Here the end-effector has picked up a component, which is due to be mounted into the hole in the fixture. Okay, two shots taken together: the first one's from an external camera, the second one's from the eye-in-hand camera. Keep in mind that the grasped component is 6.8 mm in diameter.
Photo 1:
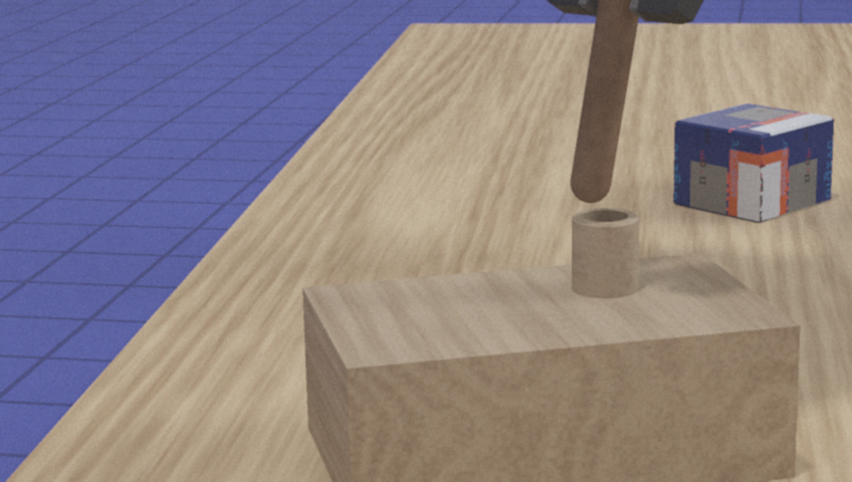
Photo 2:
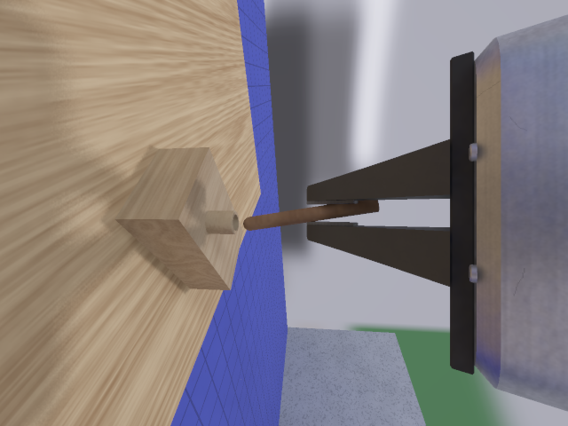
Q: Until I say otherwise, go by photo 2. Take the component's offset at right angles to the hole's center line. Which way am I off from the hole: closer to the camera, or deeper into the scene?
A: Deeper into the scene.
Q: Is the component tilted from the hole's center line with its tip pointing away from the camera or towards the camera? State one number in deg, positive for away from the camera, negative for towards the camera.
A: 3
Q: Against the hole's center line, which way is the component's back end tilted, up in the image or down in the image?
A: Up
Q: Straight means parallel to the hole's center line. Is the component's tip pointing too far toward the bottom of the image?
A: Yes
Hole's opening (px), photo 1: [605, 215]
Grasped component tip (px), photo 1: [587, 201]
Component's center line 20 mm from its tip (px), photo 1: [606, 85]
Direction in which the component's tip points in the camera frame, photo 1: [-0.12, 0.94, 0.33]
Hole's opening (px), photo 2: [235, 222]
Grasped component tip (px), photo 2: [243, 224]
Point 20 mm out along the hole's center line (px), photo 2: [277, 222]
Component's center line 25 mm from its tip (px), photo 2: [293, 217]
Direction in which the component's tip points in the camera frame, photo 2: [-0.98, 0.15, 0.16]
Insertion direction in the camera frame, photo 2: [-0.99, 0.00, 0.11]
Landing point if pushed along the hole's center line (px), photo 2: [237, 224]
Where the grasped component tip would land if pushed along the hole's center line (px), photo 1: [587, 219]
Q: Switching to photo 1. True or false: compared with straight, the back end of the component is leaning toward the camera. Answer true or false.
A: true
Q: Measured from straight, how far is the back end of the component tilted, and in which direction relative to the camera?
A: 3°, toward the camera
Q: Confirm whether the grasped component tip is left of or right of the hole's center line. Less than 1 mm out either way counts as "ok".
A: Left
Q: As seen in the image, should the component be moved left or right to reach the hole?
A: Right
